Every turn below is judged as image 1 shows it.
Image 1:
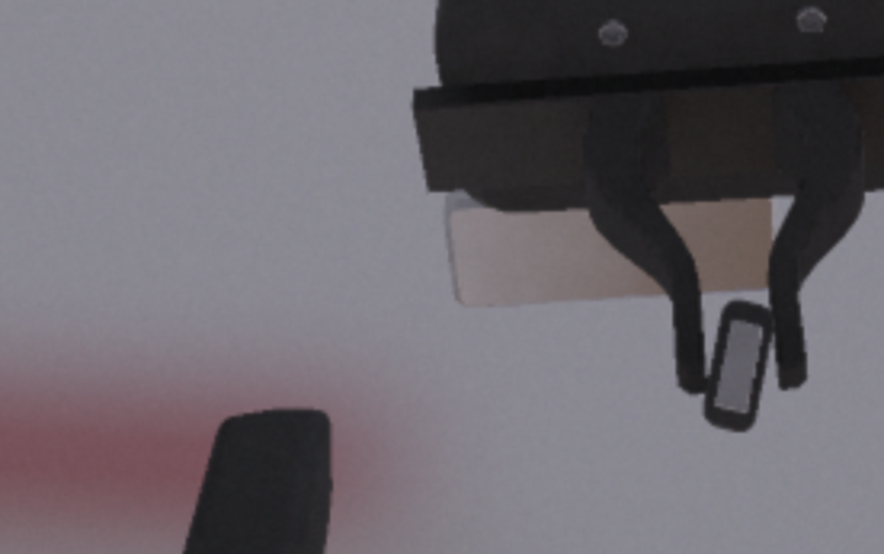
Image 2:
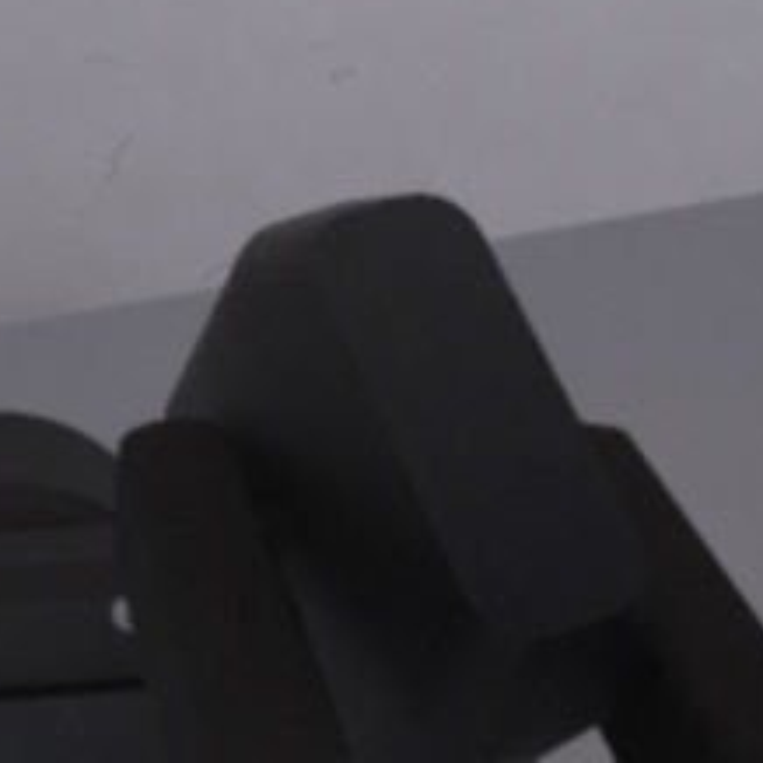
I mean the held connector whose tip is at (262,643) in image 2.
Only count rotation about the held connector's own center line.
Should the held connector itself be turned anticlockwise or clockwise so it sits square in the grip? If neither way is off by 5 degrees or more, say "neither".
Anticlockwise
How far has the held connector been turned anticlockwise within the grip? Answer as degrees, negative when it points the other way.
-16.6
